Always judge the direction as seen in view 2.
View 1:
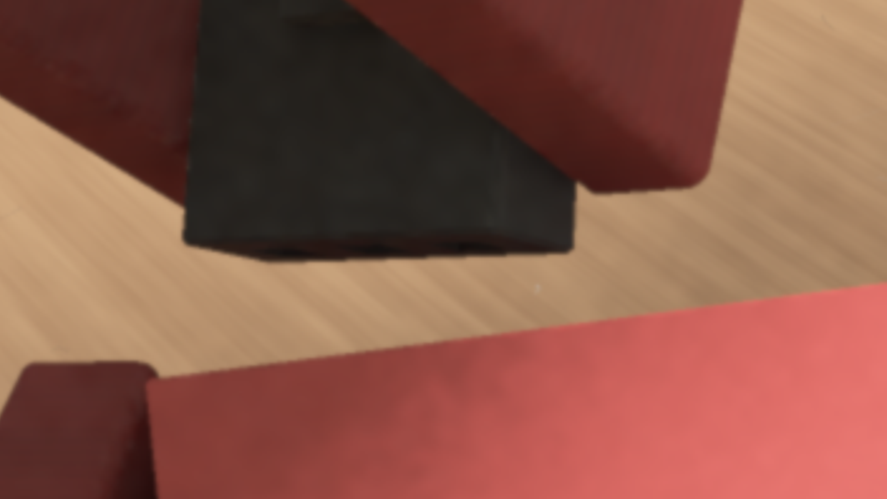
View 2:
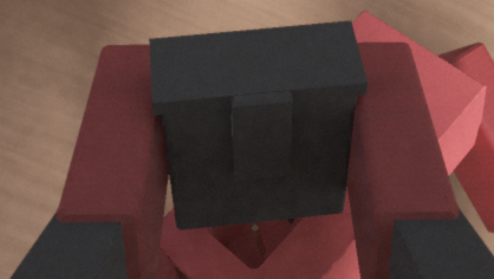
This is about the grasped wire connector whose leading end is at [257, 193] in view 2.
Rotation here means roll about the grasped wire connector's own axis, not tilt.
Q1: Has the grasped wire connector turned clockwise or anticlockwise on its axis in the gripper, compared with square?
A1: anticlockwise
